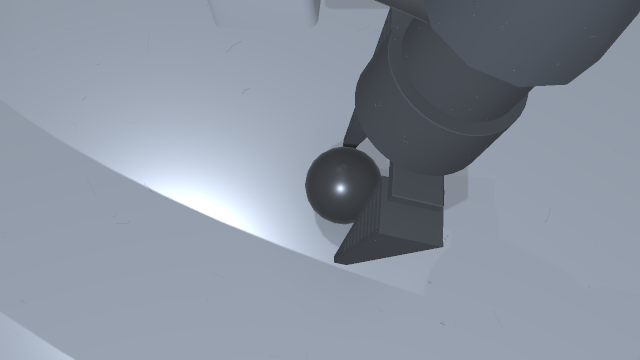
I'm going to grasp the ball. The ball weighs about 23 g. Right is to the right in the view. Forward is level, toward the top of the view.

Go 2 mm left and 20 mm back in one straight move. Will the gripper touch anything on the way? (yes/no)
yes
